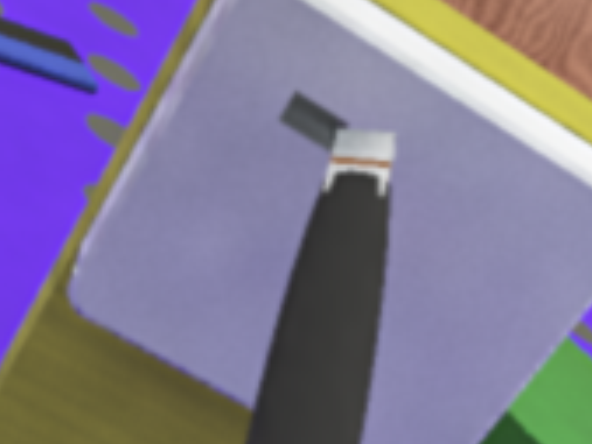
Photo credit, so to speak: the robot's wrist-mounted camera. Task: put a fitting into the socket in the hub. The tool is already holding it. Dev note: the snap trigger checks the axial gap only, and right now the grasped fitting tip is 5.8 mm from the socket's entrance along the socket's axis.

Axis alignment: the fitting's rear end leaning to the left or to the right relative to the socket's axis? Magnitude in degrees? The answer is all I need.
left, 9°

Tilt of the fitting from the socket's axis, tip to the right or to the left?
right

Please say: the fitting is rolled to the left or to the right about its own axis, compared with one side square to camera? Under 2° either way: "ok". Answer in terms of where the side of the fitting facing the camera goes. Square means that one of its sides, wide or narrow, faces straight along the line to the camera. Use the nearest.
left

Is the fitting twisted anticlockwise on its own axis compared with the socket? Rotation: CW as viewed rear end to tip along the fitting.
yes

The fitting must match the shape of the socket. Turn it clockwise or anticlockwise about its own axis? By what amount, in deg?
clockwise, 30°

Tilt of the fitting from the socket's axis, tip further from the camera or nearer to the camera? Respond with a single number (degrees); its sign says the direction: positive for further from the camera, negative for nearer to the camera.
-16

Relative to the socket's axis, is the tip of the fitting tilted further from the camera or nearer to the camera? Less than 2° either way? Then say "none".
nearer
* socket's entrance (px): (313, 122)
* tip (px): (366, 141)
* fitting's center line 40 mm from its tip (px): (311, 405)
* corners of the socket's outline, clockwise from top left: (295, 90), (349, 124), (331, 152), (277, 120)
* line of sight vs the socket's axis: 19°
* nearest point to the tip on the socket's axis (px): (313, 140)
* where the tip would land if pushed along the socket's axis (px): (364, 123)
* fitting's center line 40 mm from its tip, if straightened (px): (376, 303)
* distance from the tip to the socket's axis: 6 mm
